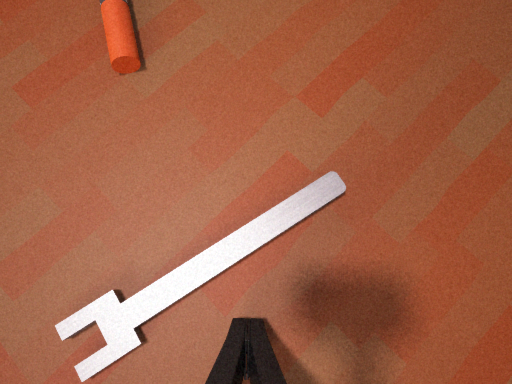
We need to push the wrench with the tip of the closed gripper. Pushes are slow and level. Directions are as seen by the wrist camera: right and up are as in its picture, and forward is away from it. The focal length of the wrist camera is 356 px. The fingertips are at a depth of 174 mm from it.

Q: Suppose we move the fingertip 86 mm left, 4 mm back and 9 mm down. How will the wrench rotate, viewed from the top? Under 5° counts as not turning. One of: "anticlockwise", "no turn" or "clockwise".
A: clockwise

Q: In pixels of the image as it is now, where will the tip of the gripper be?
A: (66, 358)

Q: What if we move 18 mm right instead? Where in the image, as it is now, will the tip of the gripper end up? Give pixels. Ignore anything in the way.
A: (285, 336)

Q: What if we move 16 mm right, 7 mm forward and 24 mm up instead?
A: (280, 283)

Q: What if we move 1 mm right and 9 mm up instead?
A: (248, 317)

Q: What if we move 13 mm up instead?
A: (247, 310)
